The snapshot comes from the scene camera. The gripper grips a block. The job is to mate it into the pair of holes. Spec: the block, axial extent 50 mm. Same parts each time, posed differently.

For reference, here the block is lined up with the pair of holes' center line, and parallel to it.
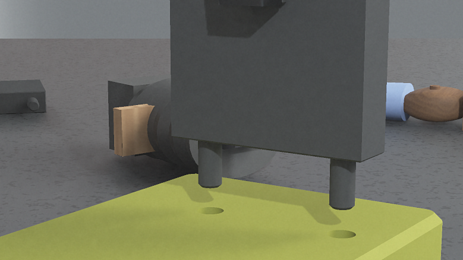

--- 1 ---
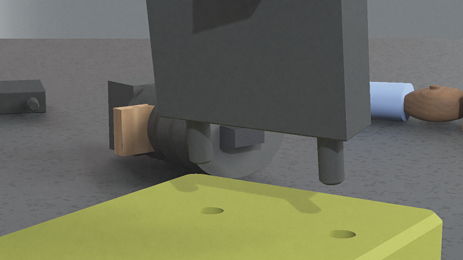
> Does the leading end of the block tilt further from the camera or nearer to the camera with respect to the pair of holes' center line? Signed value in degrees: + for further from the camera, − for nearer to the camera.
+8
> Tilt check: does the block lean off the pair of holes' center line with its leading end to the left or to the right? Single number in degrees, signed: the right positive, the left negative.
+4
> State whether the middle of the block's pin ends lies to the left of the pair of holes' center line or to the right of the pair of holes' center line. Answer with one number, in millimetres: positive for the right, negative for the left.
-1.9
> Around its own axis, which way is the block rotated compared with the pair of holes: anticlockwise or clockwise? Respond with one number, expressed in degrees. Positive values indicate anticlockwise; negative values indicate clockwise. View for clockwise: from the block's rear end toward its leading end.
0
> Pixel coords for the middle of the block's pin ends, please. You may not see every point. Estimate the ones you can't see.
(264, 171)

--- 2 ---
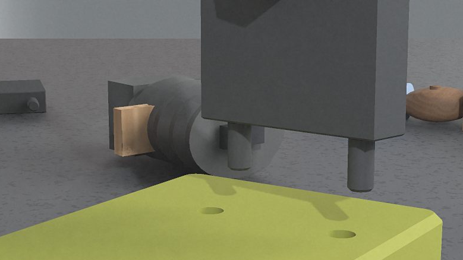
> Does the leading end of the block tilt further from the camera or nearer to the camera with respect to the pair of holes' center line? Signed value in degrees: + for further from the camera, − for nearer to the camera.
-2
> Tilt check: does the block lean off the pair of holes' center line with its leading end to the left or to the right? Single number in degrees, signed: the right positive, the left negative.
0
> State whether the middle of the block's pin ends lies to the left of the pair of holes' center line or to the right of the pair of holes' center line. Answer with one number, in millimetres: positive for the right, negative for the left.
+4.7
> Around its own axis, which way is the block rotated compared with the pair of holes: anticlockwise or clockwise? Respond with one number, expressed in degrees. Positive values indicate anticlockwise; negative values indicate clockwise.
-10
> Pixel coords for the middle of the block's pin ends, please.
(296, 179)

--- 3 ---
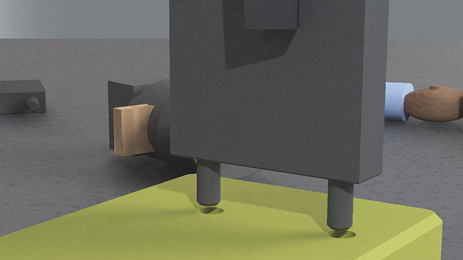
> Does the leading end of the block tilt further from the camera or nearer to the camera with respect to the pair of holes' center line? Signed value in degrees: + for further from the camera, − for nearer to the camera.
0
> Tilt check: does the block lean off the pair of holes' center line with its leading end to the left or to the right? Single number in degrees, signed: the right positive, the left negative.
0
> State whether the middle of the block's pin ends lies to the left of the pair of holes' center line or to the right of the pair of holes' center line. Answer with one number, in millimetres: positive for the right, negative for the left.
-0.4
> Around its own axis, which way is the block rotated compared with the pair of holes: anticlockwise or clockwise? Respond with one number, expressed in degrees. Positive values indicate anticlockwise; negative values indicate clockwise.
0
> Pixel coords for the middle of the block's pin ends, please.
(271, 215)

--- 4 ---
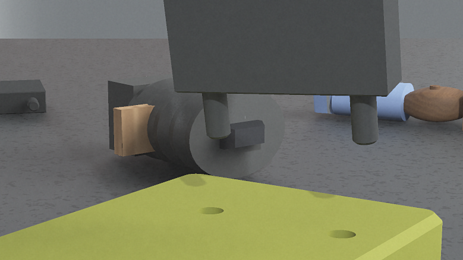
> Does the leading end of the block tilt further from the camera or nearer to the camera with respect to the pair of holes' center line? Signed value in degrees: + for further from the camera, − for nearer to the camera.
+7
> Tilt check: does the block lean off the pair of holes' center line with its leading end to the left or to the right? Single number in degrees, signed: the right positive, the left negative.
+5
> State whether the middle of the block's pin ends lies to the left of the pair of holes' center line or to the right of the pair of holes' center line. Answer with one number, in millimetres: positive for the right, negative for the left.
+3.2
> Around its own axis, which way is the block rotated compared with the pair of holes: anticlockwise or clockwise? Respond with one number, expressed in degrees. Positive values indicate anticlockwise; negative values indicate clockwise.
+10
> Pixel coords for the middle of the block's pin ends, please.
(290, 139)

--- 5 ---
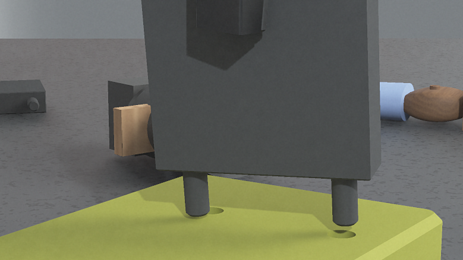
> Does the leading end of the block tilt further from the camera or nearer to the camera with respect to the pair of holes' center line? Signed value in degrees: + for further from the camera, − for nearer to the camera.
+5
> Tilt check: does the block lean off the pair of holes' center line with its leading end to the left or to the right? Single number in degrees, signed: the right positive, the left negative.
+3
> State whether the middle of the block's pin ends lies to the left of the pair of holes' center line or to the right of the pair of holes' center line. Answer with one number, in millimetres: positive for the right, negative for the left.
-0.7
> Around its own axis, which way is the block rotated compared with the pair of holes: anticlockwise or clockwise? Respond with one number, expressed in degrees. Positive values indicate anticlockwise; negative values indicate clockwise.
+14
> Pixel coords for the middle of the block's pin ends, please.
(269, 218)

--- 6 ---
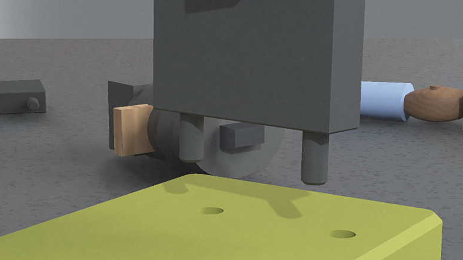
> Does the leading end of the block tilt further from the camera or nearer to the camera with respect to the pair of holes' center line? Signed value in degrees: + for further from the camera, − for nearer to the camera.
-2
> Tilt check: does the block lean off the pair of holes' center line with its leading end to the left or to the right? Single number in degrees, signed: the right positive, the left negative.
-1
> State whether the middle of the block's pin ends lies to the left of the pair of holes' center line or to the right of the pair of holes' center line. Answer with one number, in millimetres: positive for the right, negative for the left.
-4.8
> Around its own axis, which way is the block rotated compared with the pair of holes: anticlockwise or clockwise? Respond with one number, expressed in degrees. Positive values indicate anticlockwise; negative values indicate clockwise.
-6
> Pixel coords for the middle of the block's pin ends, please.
(249, 171)

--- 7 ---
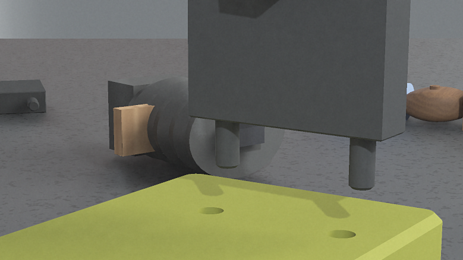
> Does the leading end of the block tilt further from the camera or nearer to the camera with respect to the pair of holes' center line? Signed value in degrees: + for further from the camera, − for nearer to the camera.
0
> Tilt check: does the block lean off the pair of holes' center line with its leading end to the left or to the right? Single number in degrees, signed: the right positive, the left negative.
0
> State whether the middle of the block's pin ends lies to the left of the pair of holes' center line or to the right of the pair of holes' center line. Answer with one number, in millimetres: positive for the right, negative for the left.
+3.6
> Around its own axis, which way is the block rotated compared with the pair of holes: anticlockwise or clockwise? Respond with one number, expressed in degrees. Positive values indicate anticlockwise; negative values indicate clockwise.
-1
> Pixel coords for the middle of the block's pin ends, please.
(291, 176)
